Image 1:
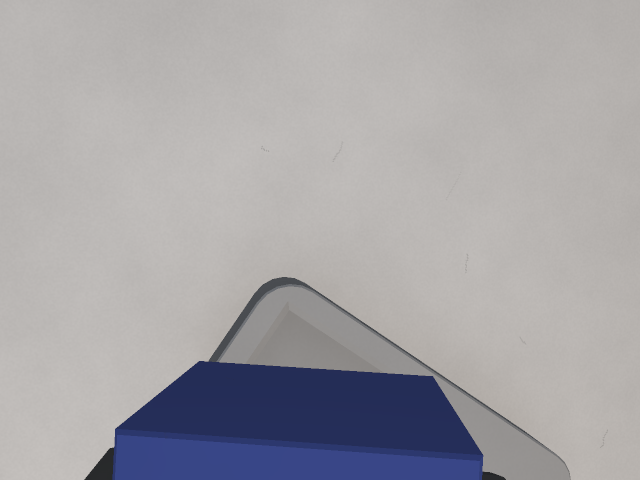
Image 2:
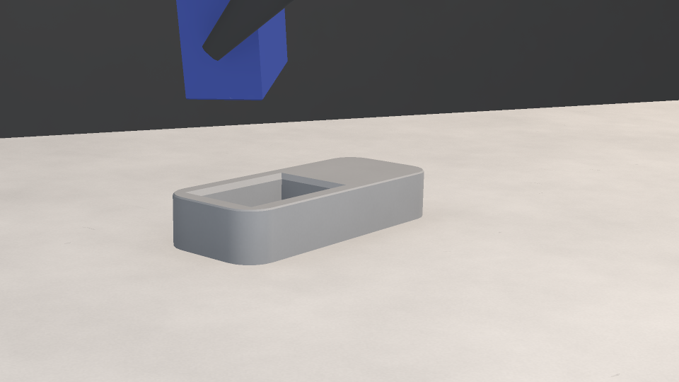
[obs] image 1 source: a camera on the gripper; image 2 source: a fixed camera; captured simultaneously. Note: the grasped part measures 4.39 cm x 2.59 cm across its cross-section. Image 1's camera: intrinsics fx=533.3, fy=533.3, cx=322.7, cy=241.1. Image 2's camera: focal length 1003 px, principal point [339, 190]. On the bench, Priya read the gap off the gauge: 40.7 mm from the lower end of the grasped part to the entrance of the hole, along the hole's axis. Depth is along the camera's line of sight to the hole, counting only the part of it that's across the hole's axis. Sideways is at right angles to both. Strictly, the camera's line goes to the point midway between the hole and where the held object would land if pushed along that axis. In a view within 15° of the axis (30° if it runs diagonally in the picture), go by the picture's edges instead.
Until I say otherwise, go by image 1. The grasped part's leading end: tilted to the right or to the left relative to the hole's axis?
Right

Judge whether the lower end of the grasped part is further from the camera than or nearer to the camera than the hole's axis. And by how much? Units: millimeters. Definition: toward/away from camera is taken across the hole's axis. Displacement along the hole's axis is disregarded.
12.0 mm nearer

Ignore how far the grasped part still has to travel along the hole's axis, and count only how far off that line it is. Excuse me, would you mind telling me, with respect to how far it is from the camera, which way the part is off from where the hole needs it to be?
Too near the camera

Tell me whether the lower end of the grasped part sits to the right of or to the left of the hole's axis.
Left

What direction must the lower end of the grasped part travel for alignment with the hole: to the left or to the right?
Right

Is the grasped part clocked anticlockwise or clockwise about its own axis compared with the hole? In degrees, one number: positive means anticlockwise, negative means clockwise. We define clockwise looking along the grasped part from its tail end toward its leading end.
31

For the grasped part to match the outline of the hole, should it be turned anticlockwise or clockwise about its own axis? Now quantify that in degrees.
31° clockwise

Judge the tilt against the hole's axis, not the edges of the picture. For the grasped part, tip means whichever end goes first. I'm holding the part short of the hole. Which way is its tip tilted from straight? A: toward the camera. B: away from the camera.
B

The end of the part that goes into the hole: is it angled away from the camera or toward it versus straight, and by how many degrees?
Away from the camera, 7°

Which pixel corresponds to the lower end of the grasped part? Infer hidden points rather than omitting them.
[311, 436]

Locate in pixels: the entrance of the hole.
[331, 404]

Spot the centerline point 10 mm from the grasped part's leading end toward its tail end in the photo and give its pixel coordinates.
[307, 458]

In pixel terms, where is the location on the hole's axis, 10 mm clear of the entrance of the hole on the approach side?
[338, 418]

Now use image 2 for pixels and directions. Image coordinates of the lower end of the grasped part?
[239, 80]

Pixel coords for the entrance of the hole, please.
[267, 188]

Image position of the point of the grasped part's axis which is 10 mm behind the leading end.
[237, 52]

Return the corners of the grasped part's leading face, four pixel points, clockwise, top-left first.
[219, 62], [286, 62], [261, 100], [187, 99]

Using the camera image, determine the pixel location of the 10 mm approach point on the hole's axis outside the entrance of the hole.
[267, 161]

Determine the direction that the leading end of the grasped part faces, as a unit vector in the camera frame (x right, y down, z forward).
[0.03, 0.92, 0.40]

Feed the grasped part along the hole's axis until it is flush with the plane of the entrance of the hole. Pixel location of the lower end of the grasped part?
[239, 194]

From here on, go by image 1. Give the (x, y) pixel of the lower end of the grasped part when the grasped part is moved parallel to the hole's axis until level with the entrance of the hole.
[290, 375]
